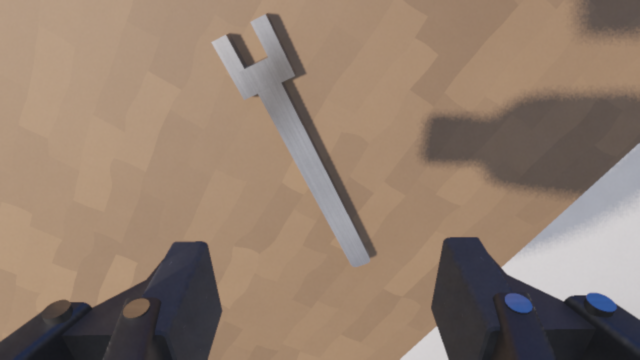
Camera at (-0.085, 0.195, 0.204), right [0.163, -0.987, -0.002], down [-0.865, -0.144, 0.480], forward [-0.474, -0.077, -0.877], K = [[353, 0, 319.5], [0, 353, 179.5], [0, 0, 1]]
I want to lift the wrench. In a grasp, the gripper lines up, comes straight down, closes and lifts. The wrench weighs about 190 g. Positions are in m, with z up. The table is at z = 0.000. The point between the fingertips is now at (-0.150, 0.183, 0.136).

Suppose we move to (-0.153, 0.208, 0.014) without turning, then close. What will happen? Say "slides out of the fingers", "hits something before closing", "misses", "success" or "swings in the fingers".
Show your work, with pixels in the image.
Open fingertips: (226, 118) and (328, 116)
Their height above the table: 0.014 m
Way in: clear.
Between the pads: nothing. They close 0.006 m short of it.
Answer: misses

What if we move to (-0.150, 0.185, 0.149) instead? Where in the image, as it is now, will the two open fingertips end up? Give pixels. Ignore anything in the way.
(191, 321) and (445, 318)

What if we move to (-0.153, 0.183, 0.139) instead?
(211, 298) and (436, 295)

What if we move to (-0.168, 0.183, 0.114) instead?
(231, 269) and (400, 267)

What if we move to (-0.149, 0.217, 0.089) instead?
(154, 171) and (309, 168)
